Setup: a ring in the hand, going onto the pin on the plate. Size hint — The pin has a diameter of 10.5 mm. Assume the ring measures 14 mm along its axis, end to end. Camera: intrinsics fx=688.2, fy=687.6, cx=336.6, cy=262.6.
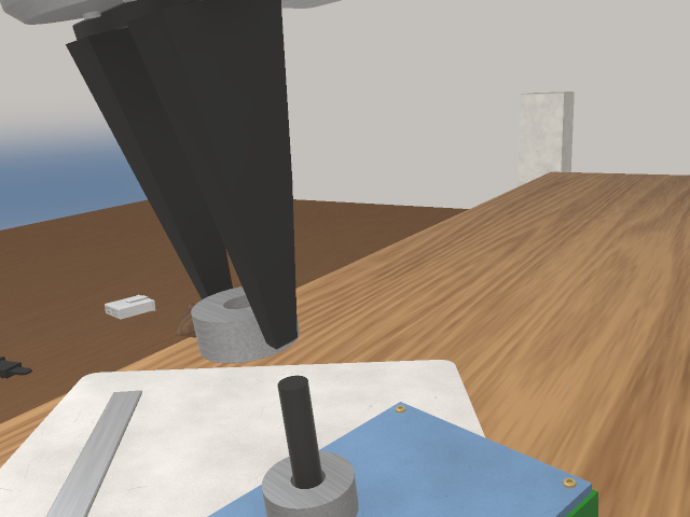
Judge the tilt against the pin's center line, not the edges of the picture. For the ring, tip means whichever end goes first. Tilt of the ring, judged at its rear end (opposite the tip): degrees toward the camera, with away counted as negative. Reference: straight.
-2°
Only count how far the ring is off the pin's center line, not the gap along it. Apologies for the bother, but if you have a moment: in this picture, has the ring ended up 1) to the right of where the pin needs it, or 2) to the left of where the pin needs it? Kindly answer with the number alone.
2
